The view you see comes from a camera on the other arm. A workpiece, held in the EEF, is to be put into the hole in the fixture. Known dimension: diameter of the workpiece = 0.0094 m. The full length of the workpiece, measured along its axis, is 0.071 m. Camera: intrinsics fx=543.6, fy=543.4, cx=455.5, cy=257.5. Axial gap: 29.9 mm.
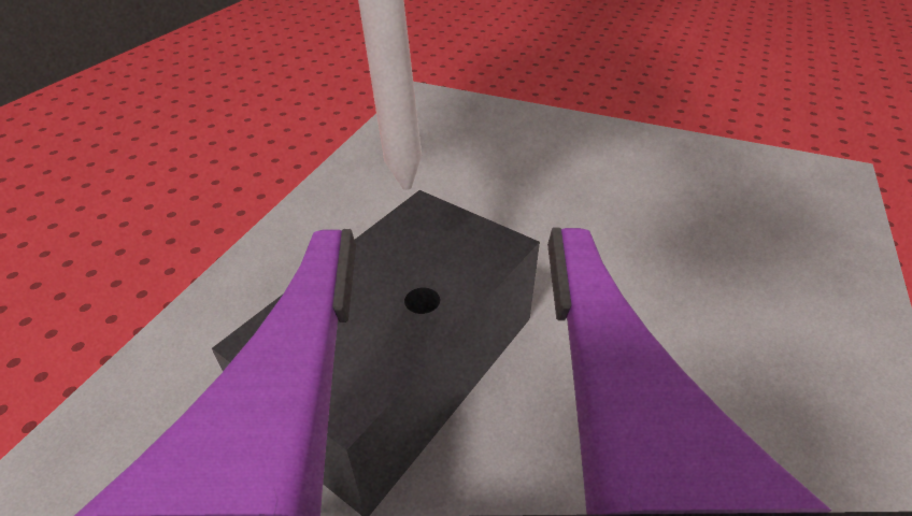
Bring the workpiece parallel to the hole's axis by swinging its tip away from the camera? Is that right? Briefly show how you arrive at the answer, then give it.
If it were straight, the workpiece would be seen about 55° from end-on
It's seen about 63° from end-on
Its tail end leans 63 - 55 = 8° away from the camera, so its tip points towards the camera
Answer: Yes
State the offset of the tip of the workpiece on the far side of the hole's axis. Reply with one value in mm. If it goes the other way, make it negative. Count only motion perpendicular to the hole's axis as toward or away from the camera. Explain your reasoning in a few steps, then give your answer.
Tip at (407, 187), hole at (422, 300)
Gap along the axis ≈ 29.9 mm
Pushed straight in, it lands at (413, 271)
Its miss has a component of 29.2 px away from the camera
Scale that way ≈ 2.49 px/mm
Offset = 29.2 / 2.49 = 11.7 mm
Answer: +11.7
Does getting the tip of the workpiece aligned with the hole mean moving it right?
Yes
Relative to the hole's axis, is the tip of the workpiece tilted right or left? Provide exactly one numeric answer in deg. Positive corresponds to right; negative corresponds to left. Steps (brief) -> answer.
Tip at (407, 187)
30 mm back along its center line: (390, 69)
If it were straight, that would be at (398, 74)
The difference has a component of 7.0 px left
At about 4.53 px/mm, that's 7.0 / 4.53 = 1.5 mm
Its tail end leans asin(1.5 / 30) = 3° that way, so its tip points right
Answer: +3
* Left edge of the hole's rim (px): (404, 301)
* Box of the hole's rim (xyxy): [404, 287, 440, 313]
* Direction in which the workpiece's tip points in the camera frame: [0.07, 0.82, 0.57]
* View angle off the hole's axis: 43 degrees
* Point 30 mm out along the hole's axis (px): (416, 215)
